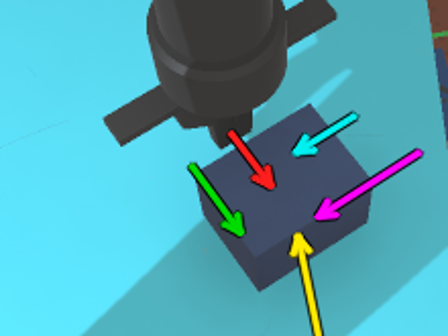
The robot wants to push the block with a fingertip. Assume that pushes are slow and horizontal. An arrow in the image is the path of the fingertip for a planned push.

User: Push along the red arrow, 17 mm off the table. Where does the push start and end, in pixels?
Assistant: From [231, 133] to [270, 185]

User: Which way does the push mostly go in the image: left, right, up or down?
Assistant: down

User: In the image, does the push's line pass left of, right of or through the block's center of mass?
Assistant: Through it

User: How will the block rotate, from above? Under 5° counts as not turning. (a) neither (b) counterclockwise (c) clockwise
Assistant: a
